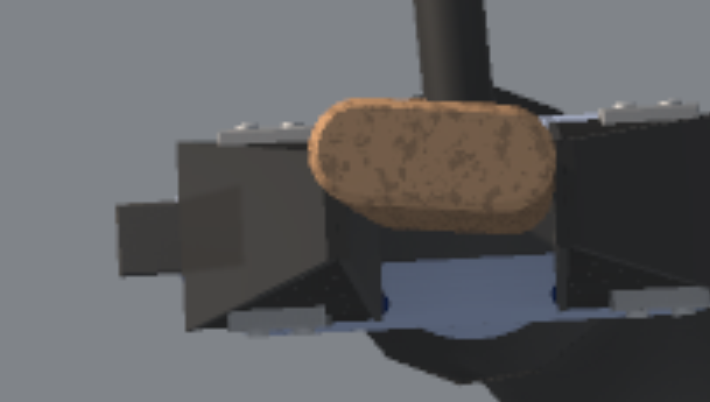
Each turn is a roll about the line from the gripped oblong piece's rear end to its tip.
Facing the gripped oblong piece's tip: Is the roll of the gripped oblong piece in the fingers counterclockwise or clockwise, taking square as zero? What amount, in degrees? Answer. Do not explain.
clockwise, 6°
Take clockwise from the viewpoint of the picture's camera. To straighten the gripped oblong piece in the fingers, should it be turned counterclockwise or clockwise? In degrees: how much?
counterclockwise, 6°
